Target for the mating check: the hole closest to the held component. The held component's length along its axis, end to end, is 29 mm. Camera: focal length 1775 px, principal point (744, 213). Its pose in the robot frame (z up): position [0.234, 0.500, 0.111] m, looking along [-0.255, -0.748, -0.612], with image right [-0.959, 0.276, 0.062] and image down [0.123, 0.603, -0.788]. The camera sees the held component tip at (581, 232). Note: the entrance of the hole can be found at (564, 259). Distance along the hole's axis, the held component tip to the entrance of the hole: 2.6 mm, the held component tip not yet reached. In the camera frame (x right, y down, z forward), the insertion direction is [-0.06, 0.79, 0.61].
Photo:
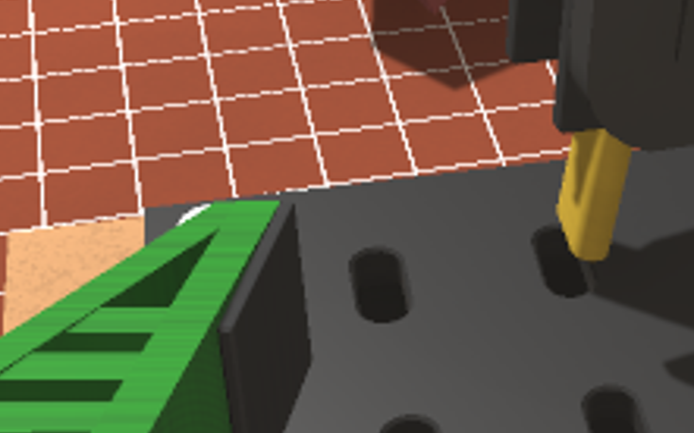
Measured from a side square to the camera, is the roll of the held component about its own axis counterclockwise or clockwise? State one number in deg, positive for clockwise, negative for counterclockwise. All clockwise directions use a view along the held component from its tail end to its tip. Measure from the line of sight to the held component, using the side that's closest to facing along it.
-20.1
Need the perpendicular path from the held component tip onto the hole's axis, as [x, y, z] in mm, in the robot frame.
[1.5, 0.0, 0.0]
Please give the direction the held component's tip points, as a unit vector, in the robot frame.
[0.18, 0.03, -0.98]
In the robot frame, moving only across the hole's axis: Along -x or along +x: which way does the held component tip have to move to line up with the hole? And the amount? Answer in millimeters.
+x, 1.5 mm
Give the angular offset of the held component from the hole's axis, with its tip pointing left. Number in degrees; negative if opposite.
10.0
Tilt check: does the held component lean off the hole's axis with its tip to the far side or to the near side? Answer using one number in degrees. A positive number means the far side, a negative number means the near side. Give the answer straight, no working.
-4.0
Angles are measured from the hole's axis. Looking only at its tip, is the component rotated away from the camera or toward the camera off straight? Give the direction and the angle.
Toward the camera, 4.0°
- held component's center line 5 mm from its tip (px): (592, 183)
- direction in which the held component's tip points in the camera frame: [-0.23, 0.82, 0.53]
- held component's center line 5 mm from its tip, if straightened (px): (582, 184)
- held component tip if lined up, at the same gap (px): (564, 235)
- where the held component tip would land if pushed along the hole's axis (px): (581, 257)
